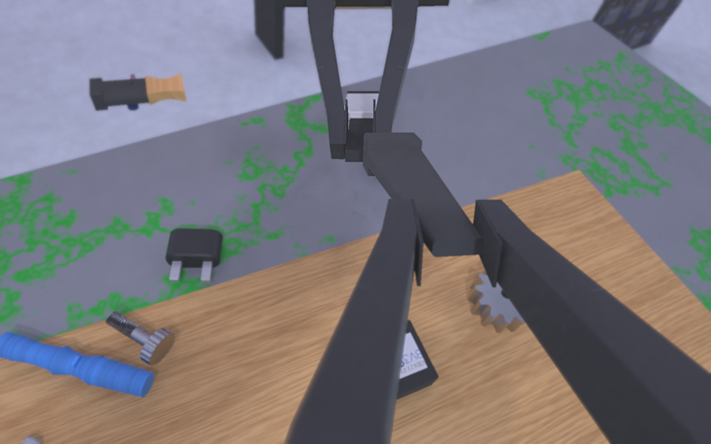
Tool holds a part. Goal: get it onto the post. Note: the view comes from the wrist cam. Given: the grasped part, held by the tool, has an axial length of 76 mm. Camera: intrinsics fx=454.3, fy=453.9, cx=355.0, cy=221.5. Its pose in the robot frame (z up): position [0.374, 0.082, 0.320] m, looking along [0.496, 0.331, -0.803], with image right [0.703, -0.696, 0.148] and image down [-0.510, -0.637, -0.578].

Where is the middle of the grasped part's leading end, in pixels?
[388, 149]

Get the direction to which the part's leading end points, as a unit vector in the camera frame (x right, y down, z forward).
[-0.15, -0.44, 0.89]

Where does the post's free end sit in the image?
[359, 156]

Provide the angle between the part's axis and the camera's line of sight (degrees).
21

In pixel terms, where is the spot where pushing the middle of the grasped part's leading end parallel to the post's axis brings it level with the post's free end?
[388, 147]

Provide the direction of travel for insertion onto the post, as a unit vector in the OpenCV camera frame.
[0.03, -0.48, 0.88]

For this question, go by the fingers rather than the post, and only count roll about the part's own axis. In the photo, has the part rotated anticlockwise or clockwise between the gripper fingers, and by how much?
It has rotated 2° clockwise between the fingers.

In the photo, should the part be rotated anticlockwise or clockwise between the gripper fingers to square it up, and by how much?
It should be rotated 2° anticlockwise between the fingers.

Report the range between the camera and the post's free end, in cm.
17.9 cm

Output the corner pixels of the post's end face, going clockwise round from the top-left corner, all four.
[344, 150], [373, 150], [372, 161], [345, 161]

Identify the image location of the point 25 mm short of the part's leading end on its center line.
[404, 172]

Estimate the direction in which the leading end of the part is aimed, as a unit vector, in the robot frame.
[0.56, 0.68, -0.48]

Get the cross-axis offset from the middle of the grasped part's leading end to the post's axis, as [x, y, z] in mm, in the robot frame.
[-8.5, 6.5, -5.2]

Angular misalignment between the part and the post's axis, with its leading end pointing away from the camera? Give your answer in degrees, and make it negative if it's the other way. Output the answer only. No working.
2

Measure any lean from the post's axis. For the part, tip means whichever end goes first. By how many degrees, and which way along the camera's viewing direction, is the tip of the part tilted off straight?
2° away from the camera

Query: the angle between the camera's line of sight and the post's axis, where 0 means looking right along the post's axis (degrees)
20

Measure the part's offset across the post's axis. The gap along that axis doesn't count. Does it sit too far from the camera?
No.

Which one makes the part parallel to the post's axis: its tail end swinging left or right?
left

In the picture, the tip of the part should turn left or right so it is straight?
right

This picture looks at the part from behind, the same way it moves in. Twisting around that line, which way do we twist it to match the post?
Counterclockwise.

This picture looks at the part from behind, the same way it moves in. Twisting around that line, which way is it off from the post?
Clockwise.

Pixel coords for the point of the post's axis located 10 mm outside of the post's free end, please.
[358, 165]

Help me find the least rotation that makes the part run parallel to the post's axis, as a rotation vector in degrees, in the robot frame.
[-1, -6, -9]
